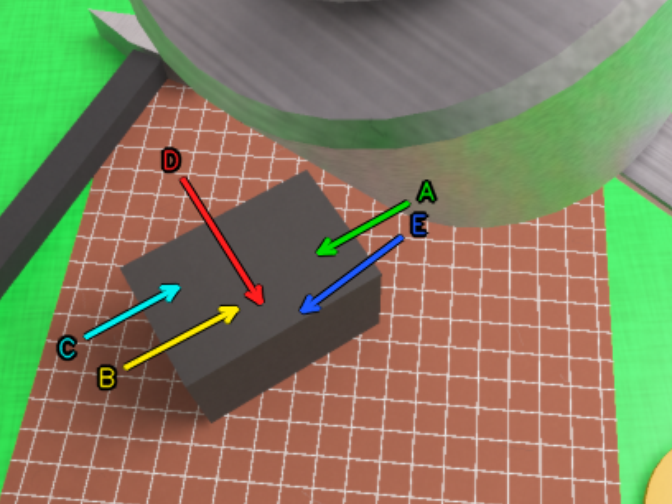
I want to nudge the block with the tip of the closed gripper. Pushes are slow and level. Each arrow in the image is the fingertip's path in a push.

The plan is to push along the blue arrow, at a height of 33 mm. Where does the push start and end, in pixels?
From (400, 237) to (303, 310)

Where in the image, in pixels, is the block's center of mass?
(258, 297)

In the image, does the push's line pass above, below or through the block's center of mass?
Below it

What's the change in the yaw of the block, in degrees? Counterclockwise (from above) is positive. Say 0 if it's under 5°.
-21
